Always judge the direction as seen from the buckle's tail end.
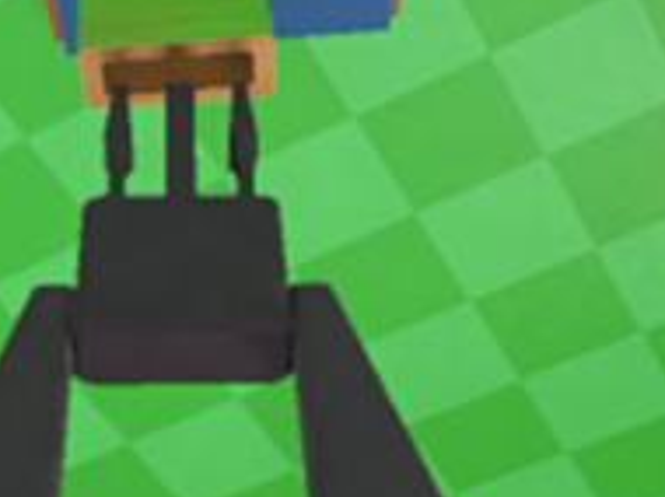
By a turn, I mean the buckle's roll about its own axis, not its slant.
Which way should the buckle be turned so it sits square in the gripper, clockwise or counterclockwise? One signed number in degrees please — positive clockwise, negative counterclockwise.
0
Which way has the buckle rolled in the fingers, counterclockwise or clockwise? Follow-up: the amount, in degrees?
0°
